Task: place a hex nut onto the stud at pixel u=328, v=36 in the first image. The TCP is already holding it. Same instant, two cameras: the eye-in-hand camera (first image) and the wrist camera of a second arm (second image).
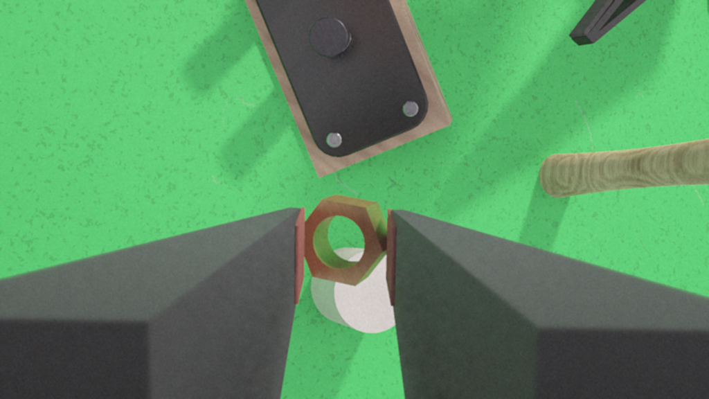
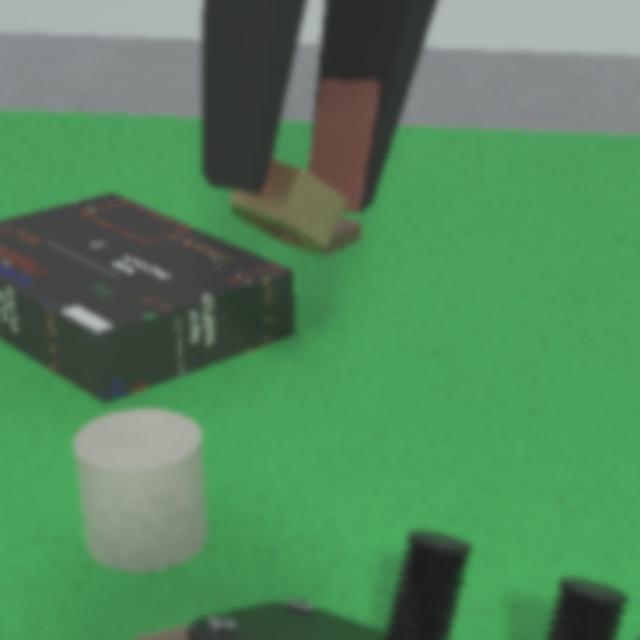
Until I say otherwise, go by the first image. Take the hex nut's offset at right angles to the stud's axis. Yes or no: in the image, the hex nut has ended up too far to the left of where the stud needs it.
No
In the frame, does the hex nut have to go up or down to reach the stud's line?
It has to go up in the frame.
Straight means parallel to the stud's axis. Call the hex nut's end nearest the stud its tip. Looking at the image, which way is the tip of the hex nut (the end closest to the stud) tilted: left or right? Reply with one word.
right
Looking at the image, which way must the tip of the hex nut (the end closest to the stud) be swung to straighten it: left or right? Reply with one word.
left
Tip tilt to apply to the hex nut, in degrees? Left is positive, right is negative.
+15.4°
